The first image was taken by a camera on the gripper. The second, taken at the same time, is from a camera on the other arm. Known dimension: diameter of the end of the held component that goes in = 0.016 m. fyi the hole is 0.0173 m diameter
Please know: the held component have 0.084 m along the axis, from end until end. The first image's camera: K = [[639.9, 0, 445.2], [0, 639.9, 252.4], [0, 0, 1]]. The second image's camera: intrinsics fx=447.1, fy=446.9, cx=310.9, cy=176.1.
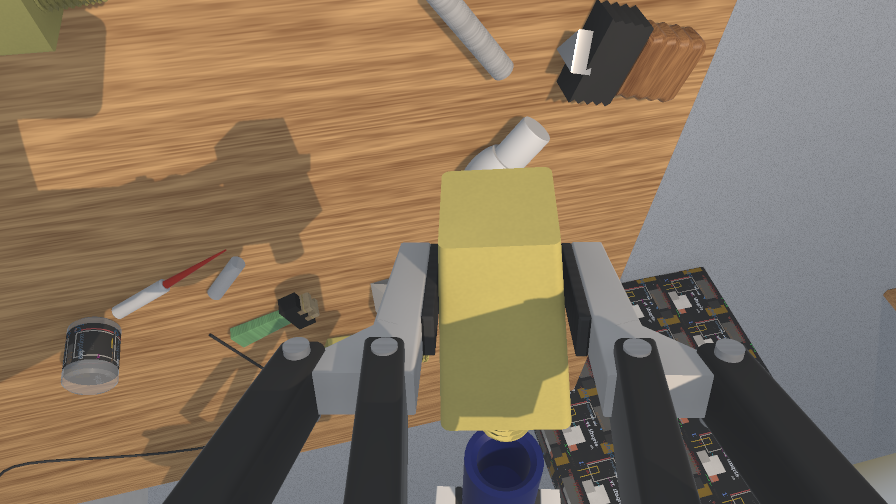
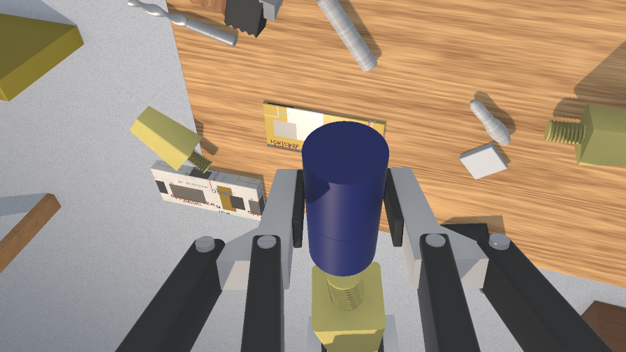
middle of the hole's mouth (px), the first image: (503, 459)
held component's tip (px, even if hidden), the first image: (505, 418)
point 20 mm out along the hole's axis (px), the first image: (508, 428)
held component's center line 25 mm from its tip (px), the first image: (503, 370)
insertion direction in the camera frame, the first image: [0.00, 0.68, 0.73]
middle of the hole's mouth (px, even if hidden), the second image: (342, 246)
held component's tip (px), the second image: (343, 272)
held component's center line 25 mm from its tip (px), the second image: (347, 296)
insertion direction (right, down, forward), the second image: [-0.04, -0.64, -0.76]
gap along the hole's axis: 23 mm
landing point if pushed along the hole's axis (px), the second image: (344, 242)
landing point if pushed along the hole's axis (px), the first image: (500, 454)

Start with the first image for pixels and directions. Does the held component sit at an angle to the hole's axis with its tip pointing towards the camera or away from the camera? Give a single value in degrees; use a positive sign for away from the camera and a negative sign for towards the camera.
0

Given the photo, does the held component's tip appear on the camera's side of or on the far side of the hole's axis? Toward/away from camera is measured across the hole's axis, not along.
far side

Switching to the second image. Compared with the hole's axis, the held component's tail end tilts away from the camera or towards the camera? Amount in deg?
1 deg away

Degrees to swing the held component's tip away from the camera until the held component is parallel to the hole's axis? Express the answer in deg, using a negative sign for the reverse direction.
1
